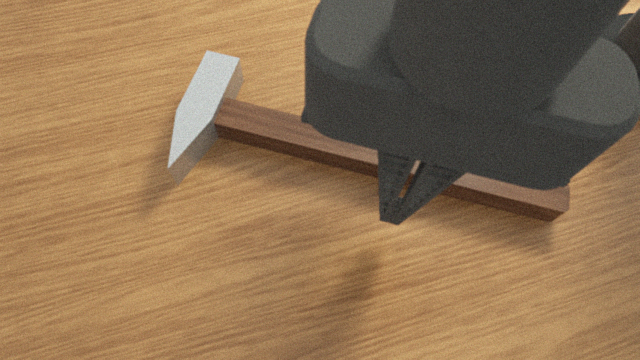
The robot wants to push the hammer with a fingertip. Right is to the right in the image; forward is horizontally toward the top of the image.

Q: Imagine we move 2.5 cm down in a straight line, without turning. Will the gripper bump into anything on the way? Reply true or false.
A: true
